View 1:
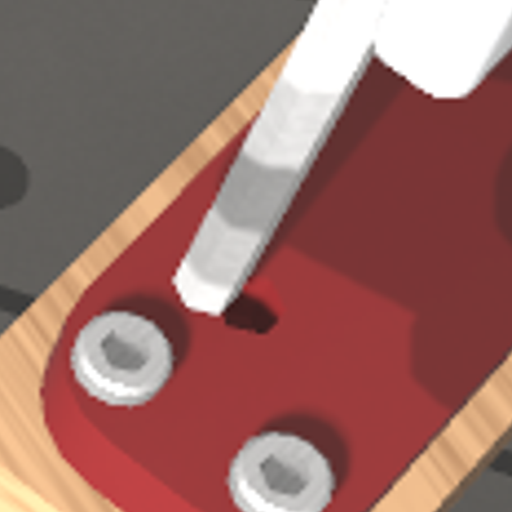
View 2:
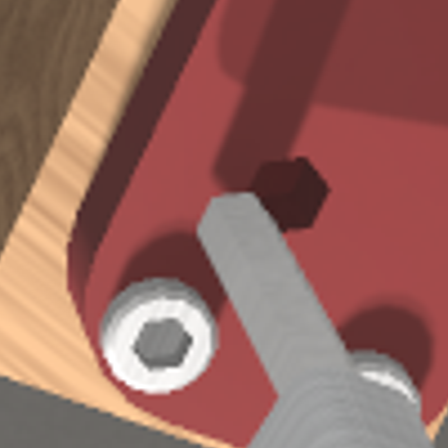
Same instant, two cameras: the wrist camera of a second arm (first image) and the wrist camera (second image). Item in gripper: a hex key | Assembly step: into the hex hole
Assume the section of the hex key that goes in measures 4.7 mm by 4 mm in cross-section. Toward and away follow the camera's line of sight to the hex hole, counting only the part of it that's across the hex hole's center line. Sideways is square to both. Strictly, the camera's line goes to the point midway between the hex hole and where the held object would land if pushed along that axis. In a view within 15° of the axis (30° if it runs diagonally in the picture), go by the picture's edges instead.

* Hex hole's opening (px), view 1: (249, 302)
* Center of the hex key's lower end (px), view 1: (204, 289)
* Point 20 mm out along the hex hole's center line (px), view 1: (333, 155)
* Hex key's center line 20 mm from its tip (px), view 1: (285, 139)
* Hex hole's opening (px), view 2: (286, 195)
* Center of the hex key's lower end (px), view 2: (233, 223)
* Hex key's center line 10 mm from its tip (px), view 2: (270, 293)
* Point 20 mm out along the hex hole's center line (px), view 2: (369, 337)
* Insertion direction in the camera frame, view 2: [-0.05, -0.34, 0.94]
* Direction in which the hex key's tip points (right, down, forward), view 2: [-0.05, -0.34, 0.94]
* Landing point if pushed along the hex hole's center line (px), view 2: (228, 214)
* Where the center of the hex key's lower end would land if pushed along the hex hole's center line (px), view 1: (199, 299)
